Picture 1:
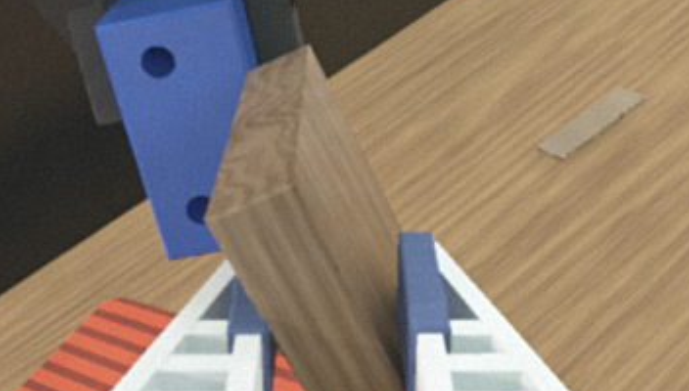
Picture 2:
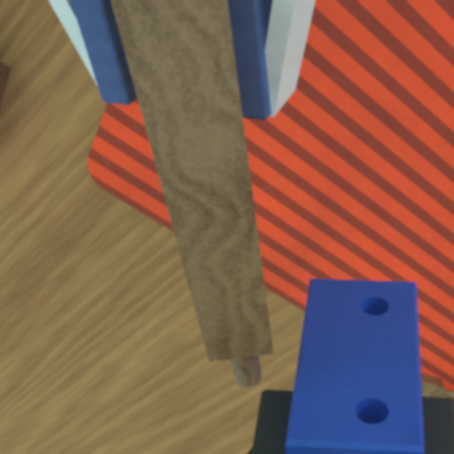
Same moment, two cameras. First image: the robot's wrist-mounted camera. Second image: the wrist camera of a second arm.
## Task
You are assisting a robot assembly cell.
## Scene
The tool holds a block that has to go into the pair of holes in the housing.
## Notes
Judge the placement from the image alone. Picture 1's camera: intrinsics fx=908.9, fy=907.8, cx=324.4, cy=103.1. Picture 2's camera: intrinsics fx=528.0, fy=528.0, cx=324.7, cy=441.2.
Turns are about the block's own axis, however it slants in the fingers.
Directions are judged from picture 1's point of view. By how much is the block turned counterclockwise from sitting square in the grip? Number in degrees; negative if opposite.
25
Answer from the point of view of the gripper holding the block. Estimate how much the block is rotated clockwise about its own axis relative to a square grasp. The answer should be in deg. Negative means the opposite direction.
-25
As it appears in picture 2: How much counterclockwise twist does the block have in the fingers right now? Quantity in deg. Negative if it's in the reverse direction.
25
